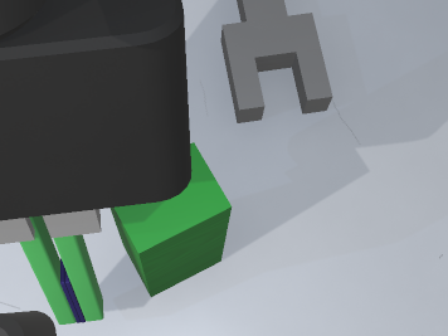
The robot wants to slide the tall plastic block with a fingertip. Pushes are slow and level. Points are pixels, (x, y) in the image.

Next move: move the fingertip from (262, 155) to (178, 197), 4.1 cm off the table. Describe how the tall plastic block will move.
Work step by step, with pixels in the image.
In the image, it goes mostly left.
The center of mass is at (169, 229).
The push's line passes above the center of mass.
Pushing left, above the center of mass, turns it counterclockwise.
Answer: It slides, and turns counterclockwise by about 25° (seen from above).
